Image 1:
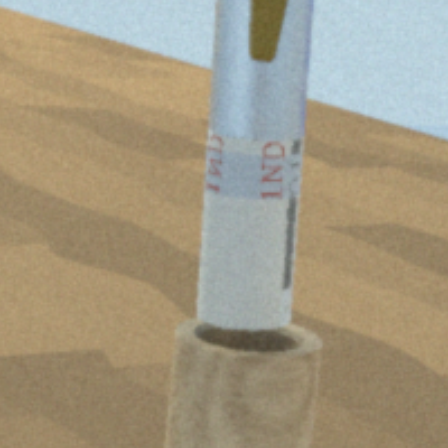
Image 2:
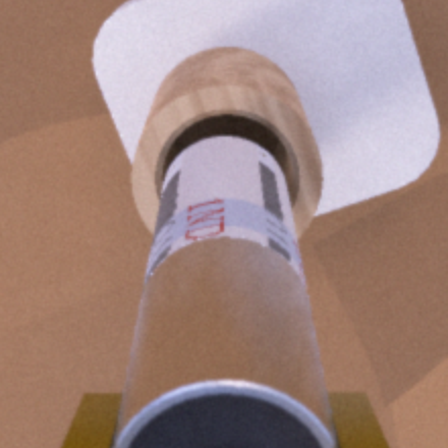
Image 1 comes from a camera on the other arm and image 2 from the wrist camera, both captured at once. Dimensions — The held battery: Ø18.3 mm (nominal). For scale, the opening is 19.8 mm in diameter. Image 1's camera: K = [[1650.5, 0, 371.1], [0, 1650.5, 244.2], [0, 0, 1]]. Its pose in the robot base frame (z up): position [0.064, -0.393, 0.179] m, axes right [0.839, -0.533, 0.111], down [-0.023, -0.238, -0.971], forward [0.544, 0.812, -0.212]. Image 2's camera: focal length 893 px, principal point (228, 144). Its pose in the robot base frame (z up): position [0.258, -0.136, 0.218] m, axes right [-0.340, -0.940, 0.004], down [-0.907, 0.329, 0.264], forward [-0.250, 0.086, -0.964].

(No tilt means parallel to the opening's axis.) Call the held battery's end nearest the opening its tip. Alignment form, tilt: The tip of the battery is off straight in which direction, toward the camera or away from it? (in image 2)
The tip is off straight by 2° toward the camera.
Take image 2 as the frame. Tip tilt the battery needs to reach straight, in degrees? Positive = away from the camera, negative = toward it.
+2°
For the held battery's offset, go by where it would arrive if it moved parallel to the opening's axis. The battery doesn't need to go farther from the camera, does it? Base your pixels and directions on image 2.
No, it doesn't.
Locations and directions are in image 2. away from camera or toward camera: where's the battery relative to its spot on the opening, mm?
away from camera, 1 mm
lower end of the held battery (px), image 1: (243, 318)
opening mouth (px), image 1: (249, 335)
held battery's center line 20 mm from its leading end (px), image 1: (250, 218)
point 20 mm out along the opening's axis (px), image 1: (259, 236)
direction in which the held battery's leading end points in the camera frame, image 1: [-0.08, 0.97, 0.22]
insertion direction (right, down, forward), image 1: [-0.11, 0.97, 0.21]
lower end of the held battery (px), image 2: (224, 195)
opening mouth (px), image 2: (227, 179)
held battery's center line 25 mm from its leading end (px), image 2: (224, 267)
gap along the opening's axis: 3 mm
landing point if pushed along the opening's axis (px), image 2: (224, 188)
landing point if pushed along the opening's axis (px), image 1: (242, 334)
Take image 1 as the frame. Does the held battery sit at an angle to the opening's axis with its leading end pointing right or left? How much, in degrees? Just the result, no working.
2° right
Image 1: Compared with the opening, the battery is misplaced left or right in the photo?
Left
